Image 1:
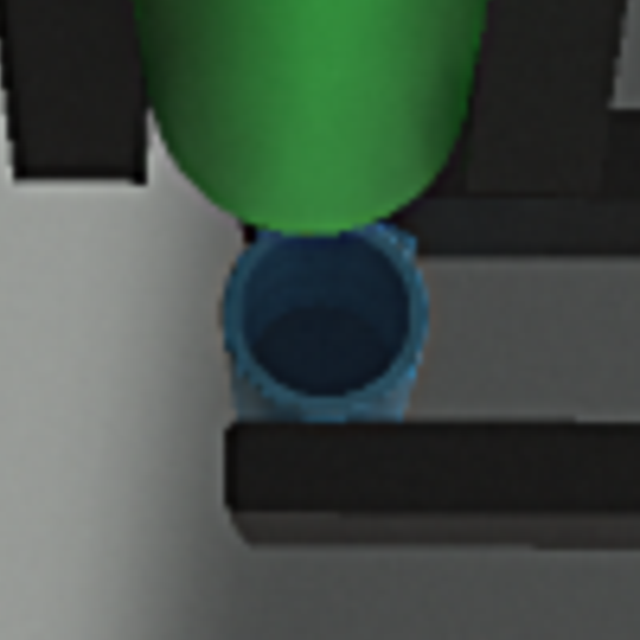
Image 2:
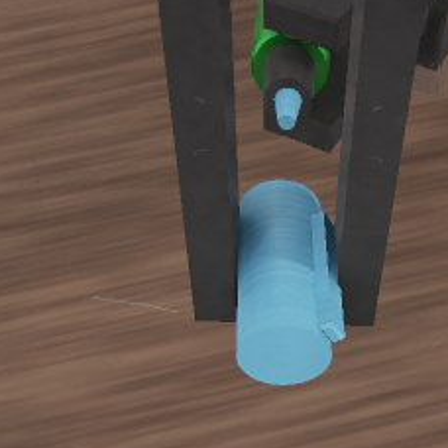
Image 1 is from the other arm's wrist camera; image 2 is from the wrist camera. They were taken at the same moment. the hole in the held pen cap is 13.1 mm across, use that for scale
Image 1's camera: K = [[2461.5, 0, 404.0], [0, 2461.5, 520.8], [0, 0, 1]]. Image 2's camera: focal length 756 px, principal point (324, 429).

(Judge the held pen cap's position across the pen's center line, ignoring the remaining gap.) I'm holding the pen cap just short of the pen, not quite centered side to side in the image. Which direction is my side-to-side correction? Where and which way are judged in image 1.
Leftward.

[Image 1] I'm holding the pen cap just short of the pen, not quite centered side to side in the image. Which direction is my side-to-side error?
Rightward.

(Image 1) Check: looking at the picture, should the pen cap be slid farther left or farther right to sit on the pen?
Farther left

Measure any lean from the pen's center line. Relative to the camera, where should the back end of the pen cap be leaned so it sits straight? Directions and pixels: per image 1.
Toward the camera

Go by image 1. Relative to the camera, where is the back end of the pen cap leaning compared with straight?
Away from the camera
